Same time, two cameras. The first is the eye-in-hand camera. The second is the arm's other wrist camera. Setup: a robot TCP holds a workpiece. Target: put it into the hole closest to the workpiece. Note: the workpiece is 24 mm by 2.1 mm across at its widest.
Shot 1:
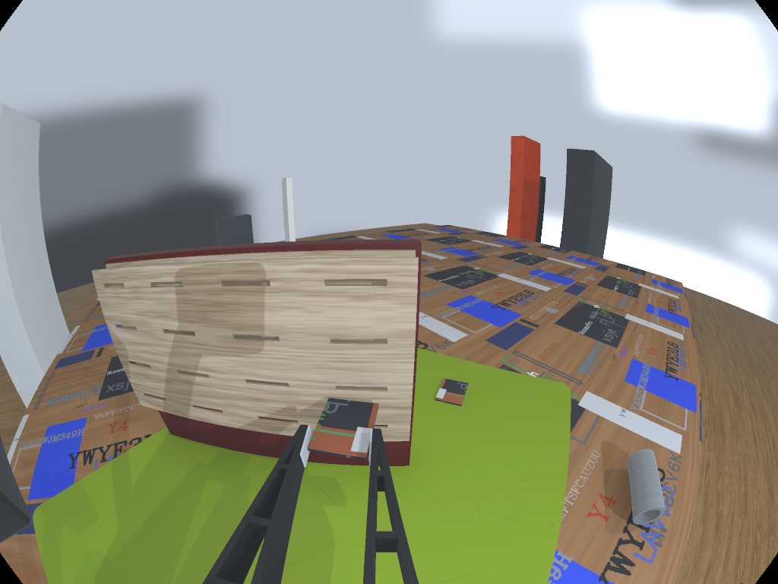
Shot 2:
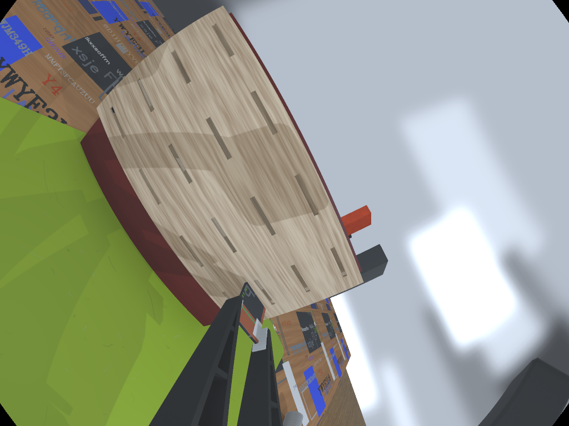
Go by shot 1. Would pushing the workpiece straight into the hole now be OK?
No. Tilt the workpiece's rear end 7° to the right, pivoting on its leading end. Move the workpiece 2.8 mm to the right and 5.0 mm toward the viewer. Then guide it straight in.
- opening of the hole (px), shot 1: [361, 389]
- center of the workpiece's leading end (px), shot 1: [353, 402]
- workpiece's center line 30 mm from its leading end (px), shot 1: [337, 450]
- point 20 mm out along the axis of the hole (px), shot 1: [357, 418]
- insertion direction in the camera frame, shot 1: [0.00, -0.35, 0.93]
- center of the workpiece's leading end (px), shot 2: [255, 296]
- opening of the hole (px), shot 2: [264, 293]
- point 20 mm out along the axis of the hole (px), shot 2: [262, 314]
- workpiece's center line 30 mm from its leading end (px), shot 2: [245, 327]
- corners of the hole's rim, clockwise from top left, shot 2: [253, 281], [257, 279], [275, 303], [271, 304]
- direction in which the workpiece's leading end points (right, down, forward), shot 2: [0.06, -0.25, 0.97]
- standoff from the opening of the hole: 4.5 mm
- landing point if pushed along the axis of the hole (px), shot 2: [256, 291]
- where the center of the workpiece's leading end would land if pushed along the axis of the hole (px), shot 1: [354, 395]

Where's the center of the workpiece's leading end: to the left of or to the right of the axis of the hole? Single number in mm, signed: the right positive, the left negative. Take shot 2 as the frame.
-5.7

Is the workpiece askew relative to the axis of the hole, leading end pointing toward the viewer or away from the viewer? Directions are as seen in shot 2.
away
